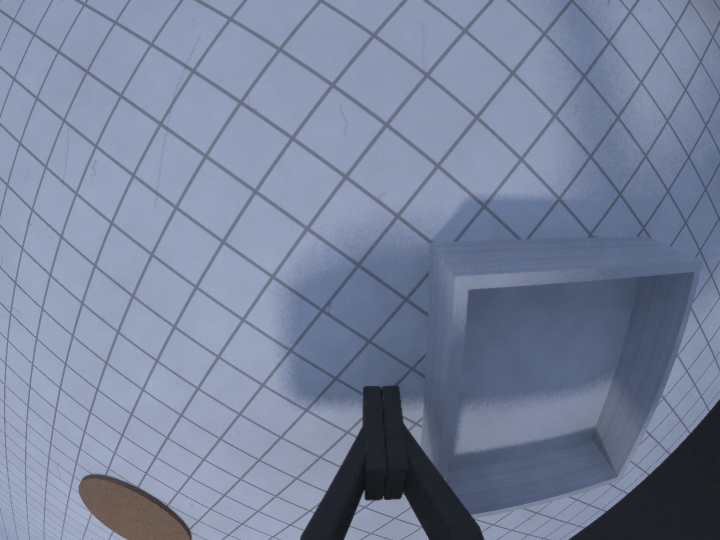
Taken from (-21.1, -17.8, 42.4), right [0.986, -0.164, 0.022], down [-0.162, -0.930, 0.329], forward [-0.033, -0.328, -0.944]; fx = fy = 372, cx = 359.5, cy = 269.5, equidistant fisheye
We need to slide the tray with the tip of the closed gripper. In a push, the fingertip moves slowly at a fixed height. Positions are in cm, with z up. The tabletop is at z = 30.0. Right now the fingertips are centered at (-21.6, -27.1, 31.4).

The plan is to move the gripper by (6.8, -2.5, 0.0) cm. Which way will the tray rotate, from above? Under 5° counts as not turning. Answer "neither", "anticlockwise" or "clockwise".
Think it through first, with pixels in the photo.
The push goes from (379, 406) to (541, 416).
In the photo, it goes mostly right.
The center of mass is at (547, 381). Projected to the push's height, it's at (550, 385).
The push's line passes below the center of mass.
Pushing right, below the center of mass, turns it counterclockwise.
Answer: anticlockwise
